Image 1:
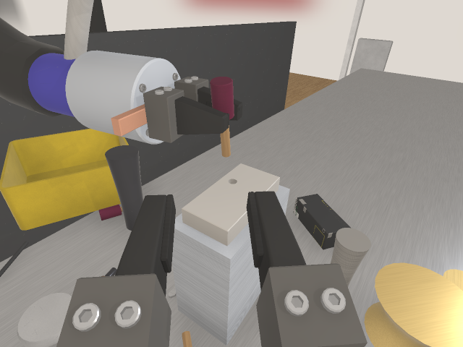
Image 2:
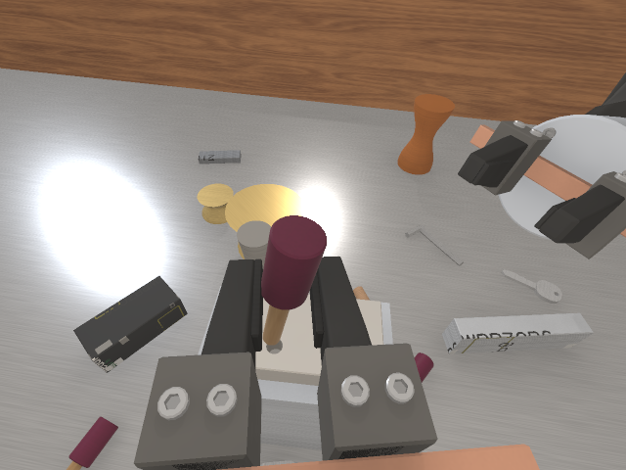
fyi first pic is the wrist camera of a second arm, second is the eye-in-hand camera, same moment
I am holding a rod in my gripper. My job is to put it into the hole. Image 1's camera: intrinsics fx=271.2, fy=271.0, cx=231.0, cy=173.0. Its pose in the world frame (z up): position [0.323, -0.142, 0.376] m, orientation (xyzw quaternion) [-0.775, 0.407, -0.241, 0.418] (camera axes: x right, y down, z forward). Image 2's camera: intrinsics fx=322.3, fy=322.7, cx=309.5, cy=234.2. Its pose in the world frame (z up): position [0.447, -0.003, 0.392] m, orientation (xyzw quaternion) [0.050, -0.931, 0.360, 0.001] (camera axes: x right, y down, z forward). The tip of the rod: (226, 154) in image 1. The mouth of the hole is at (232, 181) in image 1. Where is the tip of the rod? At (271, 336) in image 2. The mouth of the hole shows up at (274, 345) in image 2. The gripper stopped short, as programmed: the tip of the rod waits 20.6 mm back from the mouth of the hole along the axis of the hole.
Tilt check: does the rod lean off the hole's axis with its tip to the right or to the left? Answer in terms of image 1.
right

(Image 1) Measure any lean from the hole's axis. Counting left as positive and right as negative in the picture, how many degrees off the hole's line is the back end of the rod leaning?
4°

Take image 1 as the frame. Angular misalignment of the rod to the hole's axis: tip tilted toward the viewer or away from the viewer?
away

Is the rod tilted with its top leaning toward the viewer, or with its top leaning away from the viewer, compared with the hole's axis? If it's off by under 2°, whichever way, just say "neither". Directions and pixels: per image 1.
toward

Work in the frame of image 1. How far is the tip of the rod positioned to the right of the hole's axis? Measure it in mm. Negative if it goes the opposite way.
-5.1

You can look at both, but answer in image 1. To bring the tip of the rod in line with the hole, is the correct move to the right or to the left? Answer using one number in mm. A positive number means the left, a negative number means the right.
-5.1

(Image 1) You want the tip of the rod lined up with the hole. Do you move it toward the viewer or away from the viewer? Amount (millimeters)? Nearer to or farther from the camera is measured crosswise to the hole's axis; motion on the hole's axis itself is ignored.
toward, 2.3 mm
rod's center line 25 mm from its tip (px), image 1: (224, 122)
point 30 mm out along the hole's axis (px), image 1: (234, 143)
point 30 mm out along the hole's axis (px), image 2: (270, 307)
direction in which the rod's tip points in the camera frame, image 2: [-0.20, 0.66, 0.72]
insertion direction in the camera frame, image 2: [-0.04, 0.67, 0.74]
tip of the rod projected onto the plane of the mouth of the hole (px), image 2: (274, 360)
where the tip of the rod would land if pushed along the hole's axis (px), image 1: (225, 179)

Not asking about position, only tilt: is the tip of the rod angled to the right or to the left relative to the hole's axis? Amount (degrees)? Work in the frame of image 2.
left, 10°
